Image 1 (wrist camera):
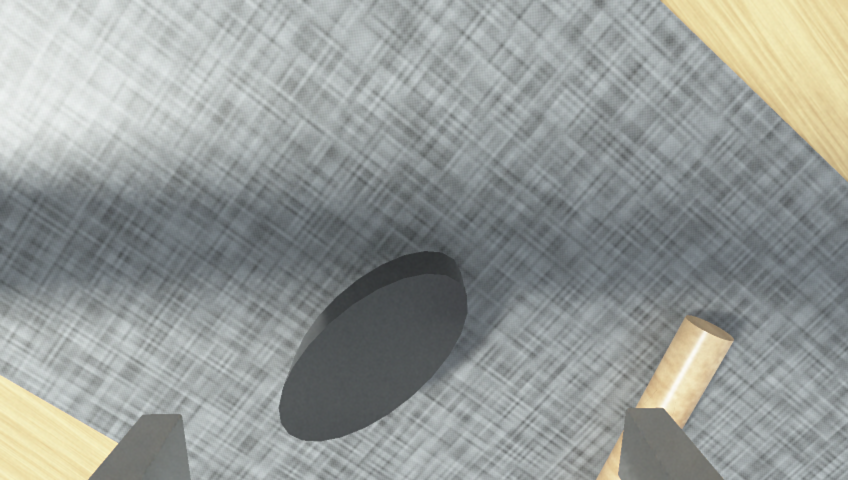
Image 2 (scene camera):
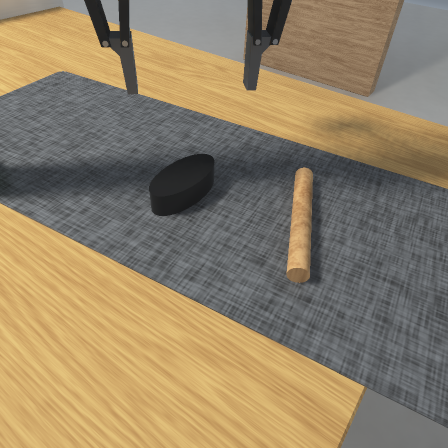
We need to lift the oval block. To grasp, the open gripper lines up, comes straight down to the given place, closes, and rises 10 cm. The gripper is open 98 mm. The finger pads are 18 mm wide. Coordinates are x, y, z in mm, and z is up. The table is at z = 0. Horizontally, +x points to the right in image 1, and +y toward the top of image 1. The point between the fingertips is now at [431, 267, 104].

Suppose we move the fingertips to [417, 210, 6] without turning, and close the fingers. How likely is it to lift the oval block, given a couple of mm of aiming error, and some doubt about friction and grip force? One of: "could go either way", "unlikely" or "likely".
unlikely
